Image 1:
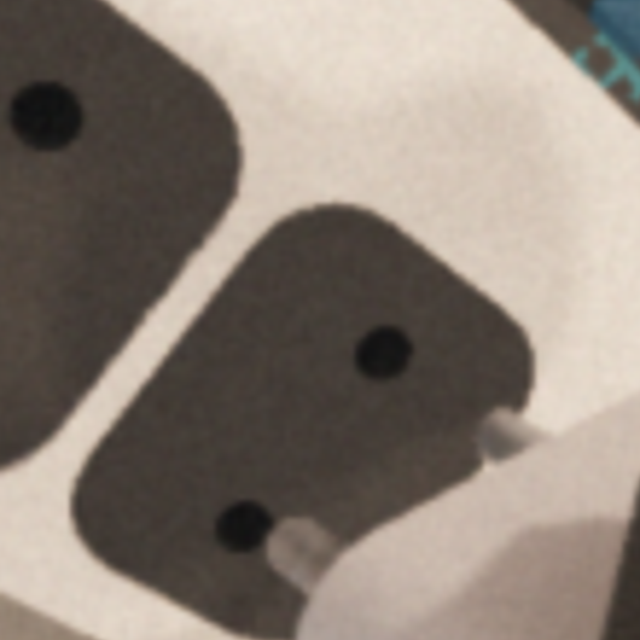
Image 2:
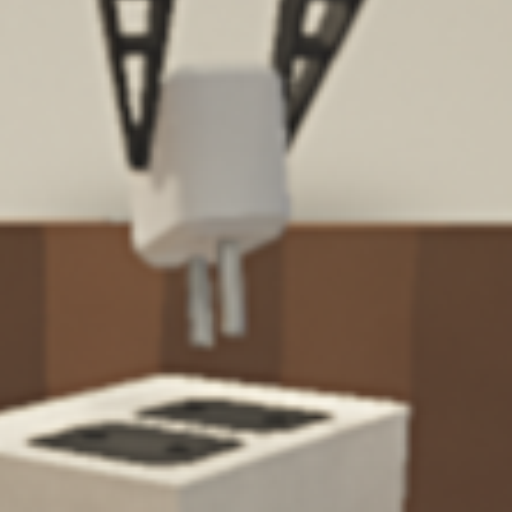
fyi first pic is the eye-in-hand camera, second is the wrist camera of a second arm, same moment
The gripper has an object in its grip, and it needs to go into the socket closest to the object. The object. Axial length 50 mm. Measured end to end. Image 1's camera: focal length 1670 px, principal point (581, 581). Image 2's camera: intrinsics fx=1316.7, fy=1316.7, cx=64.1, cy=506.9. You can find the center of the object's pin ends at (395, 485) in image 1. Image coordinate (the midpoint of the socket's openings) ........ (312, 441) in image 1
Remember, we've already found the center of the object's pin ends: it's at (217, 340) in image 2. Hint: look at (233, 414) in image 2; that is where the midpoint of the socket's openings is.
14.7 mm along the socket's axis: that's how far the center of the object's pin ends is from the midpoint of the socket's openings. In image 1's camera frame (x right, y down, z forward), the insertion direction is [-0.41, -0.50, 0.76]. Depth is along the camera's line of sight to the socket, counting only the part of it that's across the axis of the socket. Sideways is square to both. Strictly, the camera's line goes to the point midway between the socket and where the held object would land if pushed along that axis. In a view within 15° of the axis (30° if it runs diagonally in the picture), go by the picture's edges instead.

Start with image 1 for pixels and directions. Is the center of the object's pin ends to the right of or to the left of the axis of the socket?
right
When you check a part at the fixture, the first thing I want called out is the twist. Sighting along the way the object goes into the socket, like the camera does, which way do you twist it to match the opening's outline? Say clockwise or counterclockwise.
counterclockwise
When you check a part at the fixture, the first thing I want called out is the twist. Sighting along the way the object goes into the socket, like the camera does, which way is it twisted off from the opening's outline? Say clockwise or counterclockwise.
clockwise
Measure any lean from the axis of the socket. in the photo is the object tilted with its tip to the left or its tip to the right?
left
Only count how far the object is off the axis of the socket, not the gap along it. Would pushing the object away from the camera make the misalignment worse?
No
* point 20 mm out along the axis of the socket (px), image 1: (388, 559)
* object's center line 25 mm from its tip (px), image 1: (597, 619)
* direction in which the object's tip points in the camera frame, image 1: [-0.61, -0.39, 0.69]
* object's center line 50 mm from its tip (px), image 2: (199, 89)
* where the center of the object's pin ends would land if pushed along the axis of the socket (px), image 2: (216, 412)
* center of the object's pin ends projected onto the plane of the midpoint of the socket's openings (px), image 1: (338, 404)
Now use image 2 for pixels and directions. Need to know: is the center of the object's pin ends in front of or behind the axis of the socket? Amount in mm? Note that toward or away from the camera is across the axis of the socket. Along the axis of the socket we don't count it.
behind, 2 mm
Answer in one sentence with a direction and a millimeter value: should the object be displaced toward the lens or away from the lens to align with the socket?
It should be displaced 2 mm toward the lens.
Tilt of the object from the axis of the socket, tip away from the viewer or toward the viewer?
toward
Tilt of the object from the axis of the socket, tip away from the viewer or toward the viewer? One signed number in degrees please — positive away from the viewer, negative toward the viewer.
-13
